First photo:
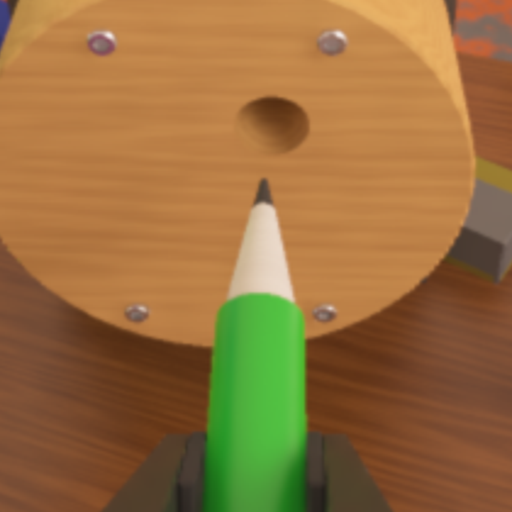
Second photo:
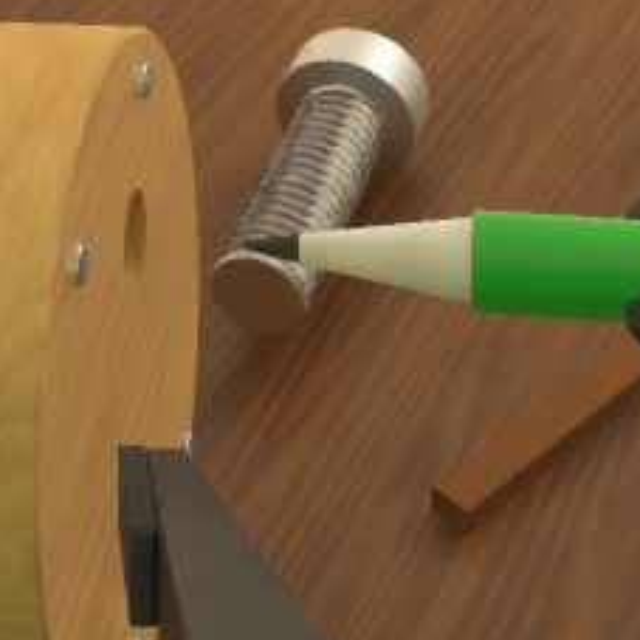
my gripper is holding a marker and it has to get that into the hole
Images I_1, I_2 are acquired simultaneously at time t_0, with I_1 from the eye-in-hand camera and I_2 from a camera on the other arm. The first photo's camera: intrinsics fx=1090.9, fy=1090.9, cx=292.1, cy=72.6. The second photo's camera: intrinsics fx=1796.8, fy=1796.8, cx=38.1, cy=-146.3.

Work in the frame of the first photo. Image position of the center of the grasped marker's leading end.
(264, 180)
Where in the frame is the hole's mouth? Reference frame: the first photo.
(272, 126)
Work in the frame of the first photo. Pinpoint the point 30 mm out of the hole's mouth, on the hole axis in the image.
(269, 248)
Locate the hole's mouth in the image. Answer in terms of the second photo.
(135, 238)
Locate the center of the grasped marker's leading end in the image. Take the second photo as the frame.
(244, 244)
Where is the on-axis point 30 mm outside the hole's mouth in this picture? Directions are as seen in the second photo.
(353, 253)
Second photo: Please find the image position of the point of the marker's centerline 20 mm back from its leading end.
(394, 255)
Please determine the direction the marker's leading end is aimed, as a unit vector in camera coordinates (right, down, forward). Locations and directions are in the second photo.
[-0.96, -0.01, 0.28]
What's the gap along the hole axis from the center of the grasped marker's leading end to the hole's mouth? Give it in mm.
15.5 mm
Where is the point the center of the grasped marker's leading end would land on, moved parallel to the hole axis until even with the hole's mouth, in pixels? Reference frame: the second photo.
(133, 237)
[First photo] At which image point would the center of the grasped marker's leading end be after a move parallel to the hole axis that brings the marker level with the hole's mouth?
(265, 121)
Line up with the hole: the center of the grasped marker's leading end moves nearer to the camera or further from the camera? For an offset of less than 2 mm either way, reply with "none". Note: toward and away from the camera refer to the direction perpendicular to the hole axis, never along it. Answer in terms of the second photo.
none
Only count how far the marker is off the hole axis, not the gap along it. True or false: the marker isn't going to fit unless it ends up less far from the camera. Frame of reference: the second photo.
False
